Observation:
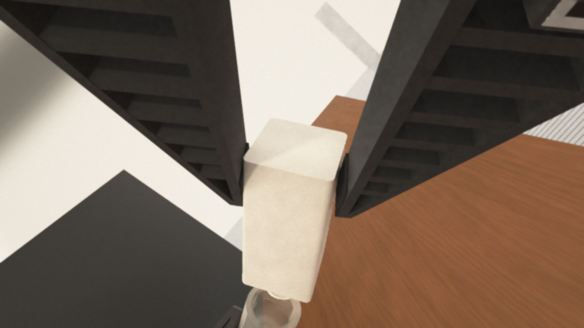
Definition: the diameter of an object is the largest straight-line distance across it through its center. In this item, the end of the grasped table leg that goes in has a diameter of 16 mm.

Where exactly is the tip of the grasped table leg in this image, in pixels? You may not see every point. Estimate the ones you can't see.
[283, 283]

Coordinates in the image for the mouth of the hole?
[273, 306]

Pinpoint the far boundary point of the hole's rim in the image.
[280, 289]

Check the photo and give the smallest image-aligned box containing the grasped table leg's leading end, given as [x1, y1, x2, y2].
[265, 269, 300, 299]

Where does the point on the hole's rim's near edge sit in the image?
[266, 324]

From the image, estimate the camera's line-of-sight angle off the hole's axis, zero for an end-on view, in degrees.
32°

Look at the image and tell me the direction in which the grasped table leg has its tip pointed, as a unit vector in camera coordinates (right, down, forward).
[-0.08, 0.79, 0.61]

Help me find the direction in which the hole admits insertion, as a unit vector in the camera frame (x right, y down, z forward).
[-0.24, 0.76, 0.60]

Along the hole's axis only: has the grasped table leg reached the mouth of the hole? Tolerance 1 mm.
no

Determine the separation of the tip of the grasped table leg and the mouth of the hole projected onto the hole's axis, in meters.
0.0095 m

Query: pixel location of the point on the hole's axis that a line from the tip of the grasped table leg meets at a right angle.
[278, 293]

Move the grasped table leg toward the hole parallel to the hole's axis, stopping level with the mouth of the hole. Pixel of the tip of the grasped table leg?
[278, 296]

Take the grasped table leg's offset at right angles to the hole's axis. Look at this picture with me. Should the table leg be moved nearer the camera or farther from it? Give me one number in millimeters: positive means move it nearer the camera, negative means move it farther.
+5.3 mm

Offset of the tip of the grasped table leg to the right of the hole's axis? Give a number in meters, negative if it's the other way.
0.0001

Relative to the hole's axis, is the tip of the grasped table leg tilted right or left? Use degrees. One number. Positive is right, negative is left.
9

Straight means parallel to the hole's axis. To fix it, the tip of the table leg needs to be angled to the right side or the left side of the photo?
It needs to be angled to the left side.
